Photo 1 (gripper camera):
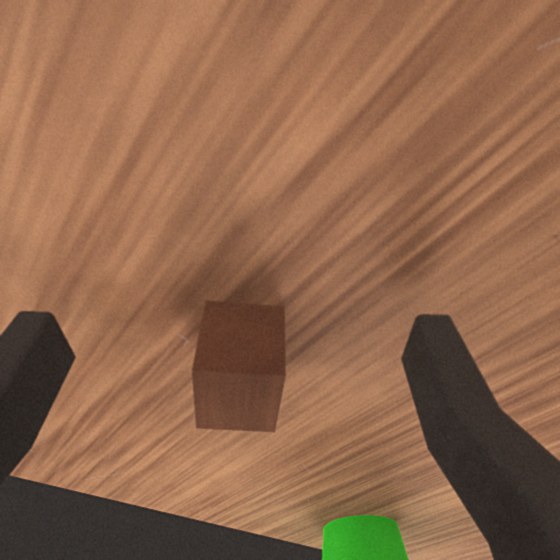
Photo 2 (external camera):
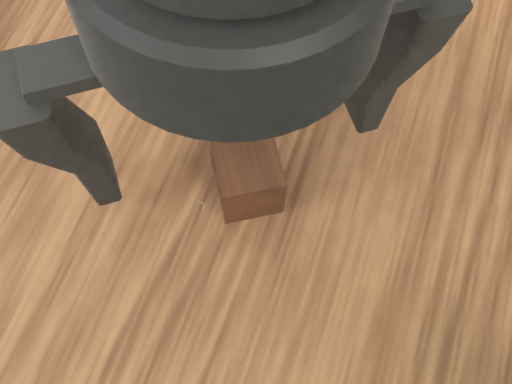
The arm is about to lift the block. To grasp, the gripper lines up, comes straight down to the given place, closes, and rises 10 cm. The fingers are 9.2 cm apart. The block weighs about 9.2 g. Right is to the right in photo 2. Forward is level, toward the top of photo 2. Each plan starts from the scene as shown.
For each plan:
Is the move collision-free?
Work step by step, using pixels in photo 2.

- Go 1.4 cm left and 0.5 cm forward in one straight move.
Path of the gripper's tip: [236, 144] to [199, 131]
Height above the table: 1.2 cm to 1.2 cm
Nothing is in the way.
Answer: Yes.

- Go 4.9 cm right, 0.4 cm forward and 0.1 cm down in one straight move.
Path of the gripper's tip: [236, 144] to [363, 137]
Height above the table: 1.2 cm to 1.0 cm
After 3.6 cm, a finger hits the block at [217, 173].
Answer: No.
